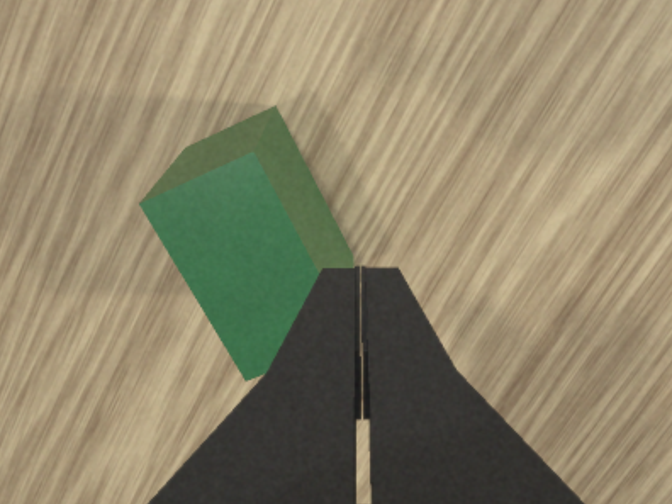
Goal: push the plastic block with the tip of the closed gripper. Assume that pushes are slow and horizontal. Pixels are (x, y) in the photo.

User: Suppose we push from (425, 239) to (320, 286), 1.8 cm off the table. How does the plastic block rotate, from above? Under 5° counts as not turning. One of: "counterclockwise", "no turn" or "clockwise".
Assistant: clockwise
